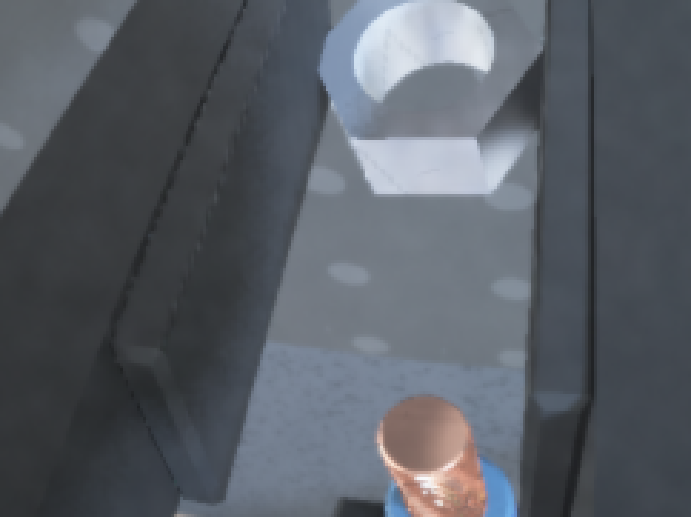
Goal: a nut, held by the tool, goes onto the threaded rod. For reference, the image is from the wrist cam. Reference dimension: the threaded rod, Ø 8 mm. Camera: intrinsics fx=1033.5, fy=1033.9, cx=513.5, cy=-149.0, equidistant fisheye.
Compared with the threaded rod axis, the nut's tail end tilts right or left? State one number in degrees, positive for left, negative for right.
+4
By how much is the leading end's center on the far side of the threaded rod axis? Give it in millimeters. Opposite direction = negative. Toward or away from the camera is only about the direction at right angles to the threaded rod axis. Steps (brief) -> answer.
Leading end at (442, 114), threaded rod at (423, 434)
Gap along the axis ≈ 30.3 mm
Pushed straight on, it lands at (480, 326)
Its miss has a component of 92.5 px to the far side
Scale that way ≈ 10.08 px/mm
Offset = 92.5 / 10.08 = 9.2 mm
=> +9.2
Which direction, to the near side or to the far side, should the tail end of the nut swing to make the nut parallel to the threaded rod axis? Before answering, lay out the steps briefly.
Leading end at (442, 114)
10 mm back along its center line: (414, 19)
If it were straight, that would be at (424, 8)
The difference has a component of 8.5 px to the near side
At about 11.61 px/mm, that's 8.5 / 11.61 = 0.7 mm
Its tail end leans asin(0.7 / 10) = 4° that way, so its leading end points to the far side
=> Far side
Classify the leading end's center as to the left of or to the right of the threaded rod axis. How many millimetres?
7.1 mm right
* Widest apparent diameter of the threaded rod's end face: 91 px
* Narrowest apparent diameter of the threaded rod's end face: 80 px
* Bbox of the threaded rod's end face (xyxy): [378, 394, 468, 475]
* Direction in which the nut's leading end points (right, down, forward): [0.11, 0.75, 0.65]
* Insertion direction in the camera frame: [0.06, 0.81, 0.58]
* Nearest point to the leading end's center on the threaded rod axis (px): (359, 248)
